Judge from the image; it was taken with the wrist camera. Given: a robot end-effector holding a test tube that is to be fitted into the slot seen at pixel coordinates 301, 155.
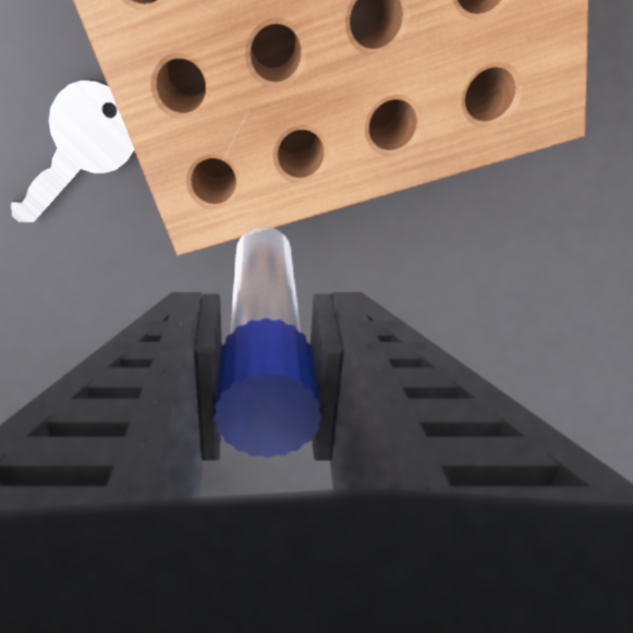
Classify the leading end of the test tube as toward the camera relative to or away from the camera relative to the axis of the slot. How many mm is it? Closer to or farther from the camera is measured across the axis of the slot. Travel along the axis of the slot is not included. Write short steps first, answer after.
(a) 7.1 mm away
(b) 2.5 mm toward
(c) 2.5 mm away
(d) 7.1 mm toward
Tip at (263, 250), slot at (301, 155)
Gap along the axis ≈ 33.8 mm
Pushed straight in, it lands at (261, 193)
Its miss has a component of 31.0 px away from the camera
Scale that way ≈ 4.39 px/mm
Offset = 31.0 / 4.39 = 7.1 mm
Final answer: a

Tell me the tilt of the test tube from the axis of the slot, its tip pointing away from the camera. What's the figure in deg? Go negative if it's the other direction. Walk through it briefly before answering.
If it were straight, the test tube would be seen about 23° from end-on
It's seen about 23° from end-on
Its rear end leans 23 - 23 = 0°
Final answer: 0

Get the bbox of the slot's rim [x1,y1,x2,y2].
[277, 130, 324, 179]

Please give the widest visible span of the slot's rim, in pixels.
49 px

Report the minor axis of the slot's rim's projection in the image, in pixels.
46 px

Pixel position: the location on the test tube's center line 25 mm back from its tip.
(265, 314)

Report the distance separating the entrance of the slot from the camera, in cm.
14.2 cm

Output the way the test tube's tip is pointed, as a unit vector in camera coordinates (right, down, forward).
[0.00, -0.57, 0.82]

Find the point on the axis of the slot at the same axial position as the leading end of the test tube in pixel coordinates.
(313, 205)
